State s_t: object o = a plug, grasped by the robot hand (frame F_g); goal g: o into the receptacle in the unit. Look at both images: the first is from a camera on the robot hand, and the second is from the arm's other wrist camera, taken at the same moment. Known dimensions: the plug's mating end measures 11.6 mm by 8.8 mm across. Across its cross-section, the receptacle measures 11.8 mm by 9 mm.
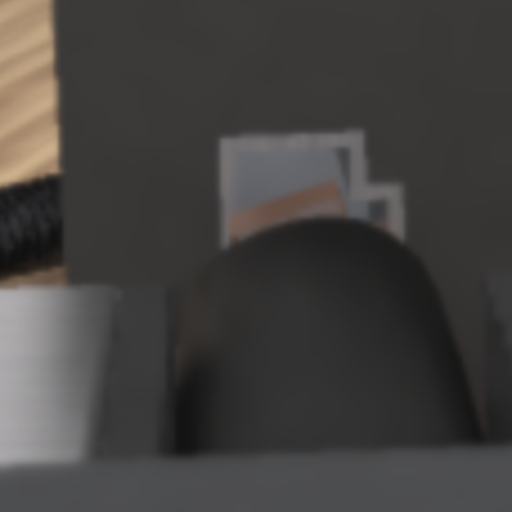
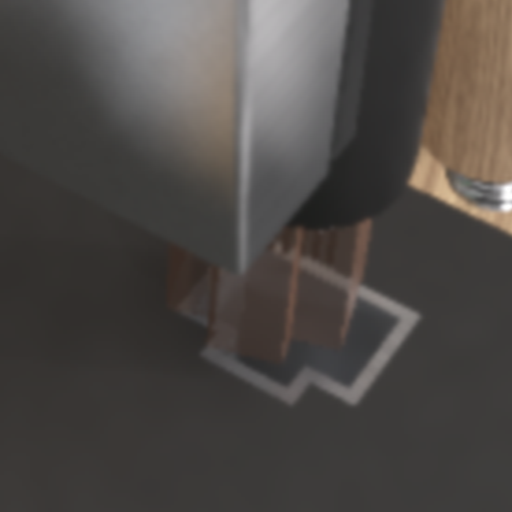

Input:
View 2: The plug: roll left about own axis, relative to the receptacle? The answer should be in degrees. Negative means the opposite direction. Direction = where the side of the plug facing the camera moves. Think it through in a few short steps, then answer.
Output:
Across its leading end, its midline runs from (179, 273) to (351, 314)
Matched to the receptacle, that would run from (190, 254) to (341, 333)
So it's rolled about 17° right
=> -17
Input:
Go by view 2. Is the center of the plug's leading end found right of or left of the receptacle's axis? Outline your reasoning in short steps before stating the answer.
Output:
Leading end at (264, 293), receptacle at (297, 313)
Gap along the axis ≈ 1.7 mm
Pushed straight in, it lands at (263, 309)
Its miss has a component of 34.4 px left
Scale that way ≈ 15.21 px/mm
Offset = 34.4 / 15.21 = 2.3 mm
=> Left
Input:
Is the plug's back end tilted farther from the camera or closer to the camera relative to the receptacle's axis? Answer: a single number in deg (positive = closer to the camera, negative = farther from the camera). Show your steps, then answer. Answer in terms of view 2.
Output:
If it were straight, the plug would be seen about 37° from end-on
It's seen about 39° from end-on
Its back end leans 39 - 37 = 2° farther from the camera, so its leading end points closer to the camera
=> -2
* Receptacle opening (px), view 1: (295, 244)
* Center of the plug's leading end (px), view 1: (314, 284)
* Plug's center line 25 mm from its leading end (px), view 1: (330, 423)
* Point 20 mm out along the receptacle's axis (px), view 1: (316, 345)
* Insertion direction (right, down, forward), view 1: [-0.04, -0.19, 0.98]
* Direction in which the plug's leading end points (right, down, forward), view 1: [-0.01, -0.19, 0.98]
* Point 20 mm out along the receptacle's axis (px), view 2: (317, 112)
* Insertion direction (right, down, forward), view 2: [0.04, 0.64, 0.77]
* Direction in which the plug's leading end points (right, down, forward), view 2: [0.03, 0.66, 0.75]
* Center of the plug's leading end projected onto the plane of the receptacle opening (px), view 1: (312, 276)
